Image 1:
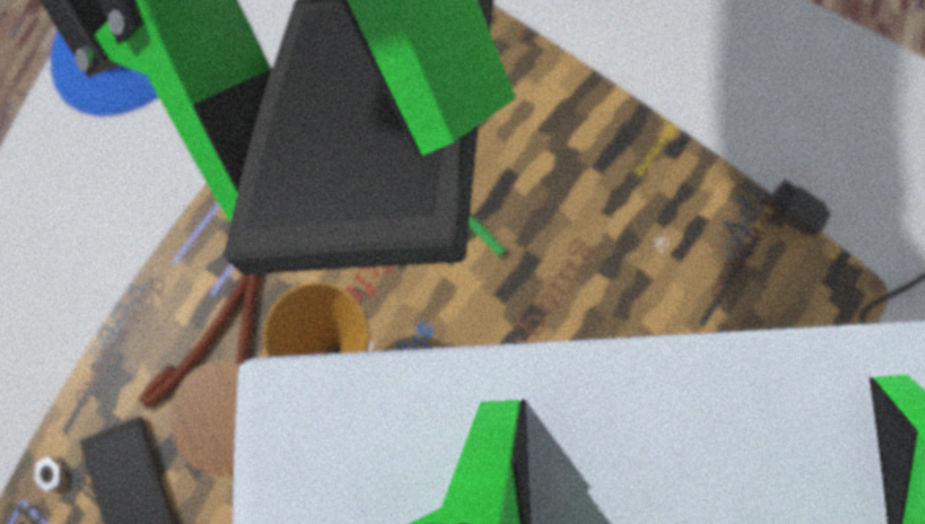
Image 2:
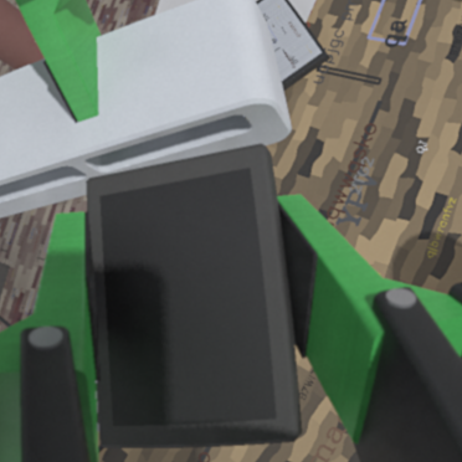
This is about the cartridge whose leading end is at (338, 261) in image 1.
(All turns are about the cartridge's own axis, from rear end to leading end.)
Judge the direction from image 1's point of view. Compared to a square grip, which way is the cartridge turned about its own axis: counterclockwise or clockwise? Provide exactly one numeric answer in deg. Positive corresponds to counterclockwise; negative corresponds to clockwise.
-25
